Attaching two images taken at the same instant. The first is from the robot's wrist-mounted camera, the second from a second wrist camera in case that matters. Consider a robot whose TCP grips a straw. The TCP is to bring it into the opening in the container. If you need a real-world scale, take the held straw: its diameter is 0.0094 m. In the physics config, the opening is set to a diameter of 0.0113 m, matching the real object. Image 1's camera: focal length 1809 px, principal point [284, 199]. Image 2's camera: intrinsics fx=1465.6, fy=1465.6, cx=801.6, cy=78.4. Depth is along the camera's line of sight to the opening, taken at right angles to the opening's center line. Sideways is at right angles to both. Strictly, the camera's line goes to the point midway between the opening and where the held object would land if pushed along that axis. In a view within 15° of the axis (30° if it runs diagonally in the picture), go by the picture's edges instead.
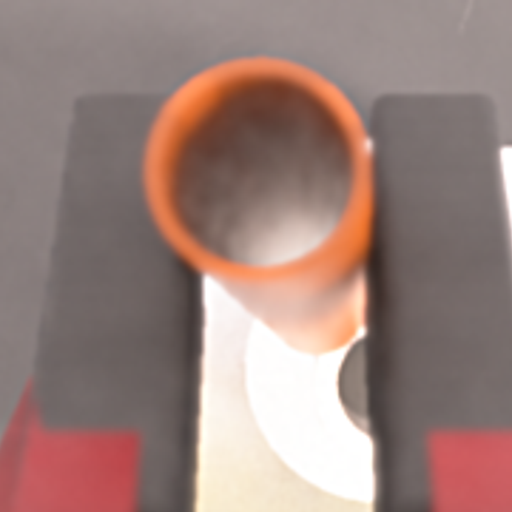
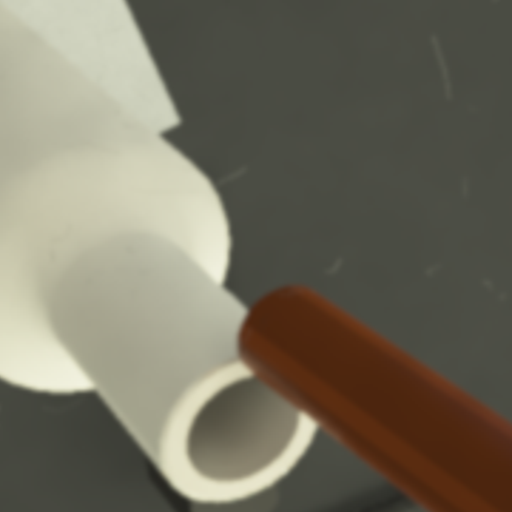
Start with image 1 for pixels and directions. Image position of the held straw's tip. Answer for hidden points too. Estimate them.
[316, 306]
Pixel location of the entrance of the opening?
[395, 385]
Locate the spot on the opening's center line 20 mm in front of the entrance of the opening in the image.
[406, 397]
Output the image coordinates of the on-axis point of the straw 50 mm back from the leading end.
[297, 261]
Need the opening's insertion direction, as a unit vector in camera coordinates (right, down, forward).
[0.02, 0.05, 1.00]
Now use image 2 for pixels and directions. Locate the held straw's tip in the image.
[283, 331]
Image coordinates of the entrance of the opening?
[245, 428]
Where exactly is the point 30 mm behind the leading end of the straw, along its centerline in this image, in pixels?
[461, 460]
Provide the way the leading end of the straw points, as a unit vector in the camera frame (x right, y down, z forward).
[-0.72, -0.24, 0.65]
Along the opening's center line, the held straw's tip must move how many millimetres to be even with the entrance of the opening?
1 mm
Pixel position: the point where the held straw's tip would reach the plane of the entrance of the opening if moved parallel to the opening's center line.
[281, 329]
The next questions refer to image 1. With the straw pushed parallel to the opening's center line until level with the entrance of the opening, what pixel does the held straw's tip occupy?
[316, 306]
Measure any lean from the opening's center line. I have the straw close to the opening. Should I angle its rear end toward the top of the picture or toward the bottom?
Bottom
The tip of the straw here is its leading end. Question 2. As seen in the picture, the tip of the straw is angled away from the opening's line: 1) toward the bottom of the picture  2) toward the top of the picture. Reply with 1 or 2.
1
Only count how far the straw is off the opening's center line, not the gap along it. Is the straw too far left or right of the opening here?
left
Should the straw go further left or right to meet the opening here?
right
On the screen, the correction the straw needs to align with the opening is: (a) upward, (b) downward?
(b) downward
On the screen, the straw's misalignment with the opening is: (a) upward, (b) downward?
(a) upward
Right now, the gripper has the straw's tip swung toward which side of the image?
Right
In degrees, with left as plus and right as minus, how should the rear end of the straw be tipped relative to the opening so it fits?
-2°
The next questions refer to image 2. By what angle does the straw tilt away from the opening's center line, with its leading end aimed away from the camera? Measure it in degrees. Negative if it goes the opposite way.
+1
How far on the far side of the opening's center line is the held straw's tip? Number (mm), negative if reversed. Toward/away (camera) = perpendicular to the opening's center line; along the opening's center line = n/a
-6
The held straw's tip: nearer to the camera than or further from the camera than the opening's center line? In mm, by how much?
nearer, 6 mm
